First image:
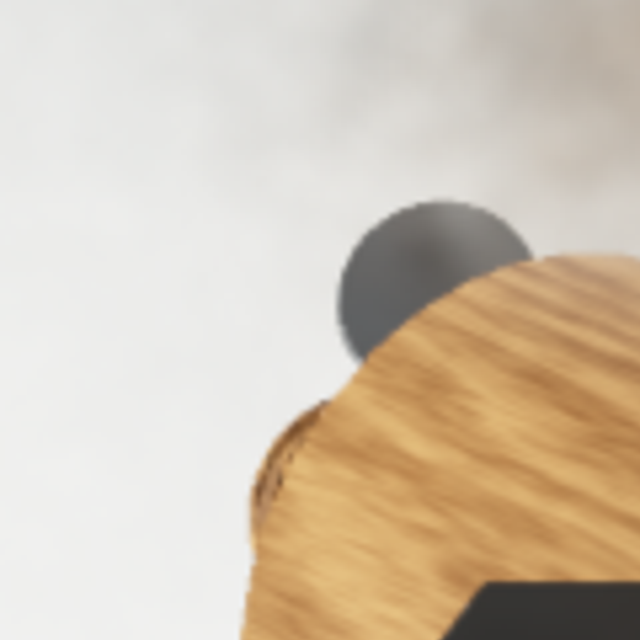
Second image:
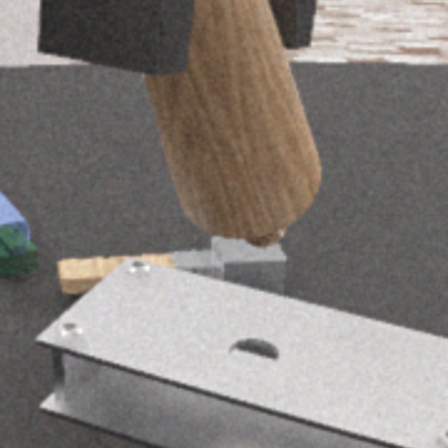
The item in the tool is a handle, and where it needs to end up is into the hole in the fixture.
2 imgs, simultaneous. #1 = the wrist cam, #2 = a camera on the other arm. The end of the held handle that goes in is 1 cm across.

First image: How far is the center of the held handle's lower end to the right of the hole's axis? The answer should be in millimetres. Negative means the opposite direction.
-1.8
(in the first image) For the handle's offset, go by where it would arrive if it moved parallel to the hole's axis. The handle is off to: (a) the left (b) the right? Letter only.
a
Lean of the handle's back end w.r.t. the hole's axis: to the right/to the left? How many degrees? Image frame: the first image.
Right, 32 degrees
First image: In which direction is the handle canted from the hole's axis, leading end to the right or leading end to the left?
Left
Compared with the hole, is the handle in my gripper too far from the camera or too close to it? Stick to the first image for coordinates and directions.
It's too far from the camera.
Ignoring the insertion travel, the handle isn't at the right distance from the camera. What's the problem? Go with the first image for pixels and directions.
It's too far from the camera.
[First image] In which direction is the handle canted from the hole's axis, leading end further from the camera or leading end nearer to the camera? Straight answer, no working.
Further
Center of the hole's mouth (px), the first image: (439, 302)
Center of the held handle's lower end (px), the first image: (339, 496)
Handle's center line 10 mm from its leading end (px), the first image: (446, 544)
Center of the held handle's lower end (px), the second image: (264, 228)
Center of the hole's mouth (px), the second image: (254, 352)
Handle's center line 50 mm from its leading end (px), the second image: (215, 71)
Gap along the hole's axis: 29.1 mm
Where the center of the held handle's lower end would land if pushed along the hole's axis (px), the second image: (254, 346)
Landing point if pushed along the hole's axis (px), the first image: (397, 324)
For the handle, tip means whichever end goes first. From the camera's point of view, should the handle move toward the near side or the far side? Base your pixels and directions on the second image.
Toward the near side.
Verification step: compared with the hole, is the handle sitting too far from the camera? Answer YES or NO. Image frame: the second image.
YES
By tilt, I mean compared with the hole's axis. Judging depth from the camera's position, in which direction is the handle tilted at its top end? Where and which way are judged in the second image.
Toward the camera's position
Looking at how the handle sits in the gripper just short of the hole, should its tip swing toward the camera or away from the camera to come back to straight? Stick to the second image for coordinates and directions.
Its tip should swing 32° toward the camera.
